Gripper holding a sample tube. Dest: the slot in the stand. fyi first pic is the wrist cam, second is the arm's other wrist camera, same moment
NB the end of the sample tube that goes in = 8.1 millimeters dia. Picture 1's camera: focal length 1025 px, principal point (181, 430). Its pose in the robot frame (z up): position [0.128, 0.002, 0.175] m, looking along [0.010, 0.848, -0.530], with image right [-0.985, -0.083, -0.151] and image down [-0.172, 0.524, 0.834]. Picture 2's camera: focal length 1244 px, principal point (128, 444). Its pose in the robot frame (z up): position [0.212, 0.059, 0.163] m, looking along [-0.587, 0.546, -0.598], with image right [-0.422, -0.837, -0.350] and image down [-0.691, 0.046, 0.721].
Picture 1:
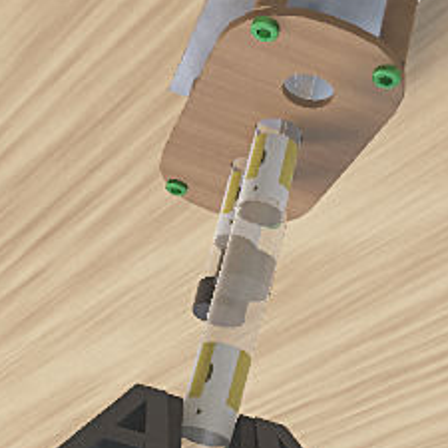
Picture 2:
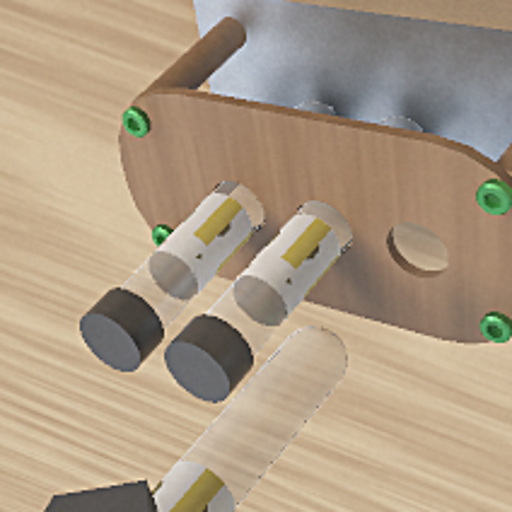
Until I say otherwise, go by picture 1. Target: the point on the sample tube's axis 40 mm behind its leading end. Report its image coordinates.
(203, 434)
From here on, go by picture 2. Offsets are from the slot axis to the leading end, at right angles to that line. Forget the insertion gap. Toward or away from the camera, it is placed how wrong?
Too much toward the camera
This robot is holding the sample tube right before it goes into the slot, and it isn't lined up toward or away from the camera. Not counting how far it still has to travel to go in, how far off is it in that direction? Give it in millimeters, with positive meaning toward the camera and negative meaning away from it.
+2.1 mm
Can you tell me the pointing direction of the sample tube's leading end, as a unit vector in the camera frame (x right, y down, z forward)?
[0.59, -0.64, 0.49]
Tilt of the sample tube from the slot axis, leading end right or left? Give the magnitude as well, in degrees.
right, 1°
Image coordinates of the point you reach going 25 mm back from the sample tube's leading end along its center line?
(213, 478)
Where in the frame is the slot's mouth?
(417, 250)
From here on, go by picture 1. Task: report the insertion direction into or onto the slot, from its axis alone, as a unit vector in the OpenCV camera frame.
[0.23, -0.93, 0.28]
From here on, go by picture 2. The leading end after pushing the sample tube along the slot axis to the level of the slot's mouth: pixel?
(416, 235)
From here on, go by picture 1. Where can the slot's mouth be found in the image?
(307, 91)
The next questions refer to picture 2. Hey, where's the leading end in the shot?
(330, 340)
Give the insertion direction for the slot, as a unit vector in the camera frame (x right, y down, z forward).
[0.58, -0.66, 0.47]
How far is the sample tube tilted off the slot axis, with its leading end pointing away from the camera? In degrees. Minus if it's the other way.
1
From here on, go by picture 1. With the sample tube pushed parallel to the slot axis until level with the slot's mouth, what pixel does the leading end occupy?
(294, 86)
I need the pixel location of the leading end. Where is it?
(267, 200)
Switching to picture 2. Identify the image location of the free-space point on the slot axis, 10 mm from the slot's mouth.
(379, 298)
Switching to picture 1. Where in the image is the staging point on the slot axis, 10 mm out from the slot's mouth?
(295, 143)
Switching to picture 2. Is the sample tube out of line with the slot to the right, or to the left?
left
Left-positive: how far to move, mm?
-1.3 mm
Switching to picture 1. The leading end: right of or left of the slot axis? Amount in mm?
left, 2.4 mm
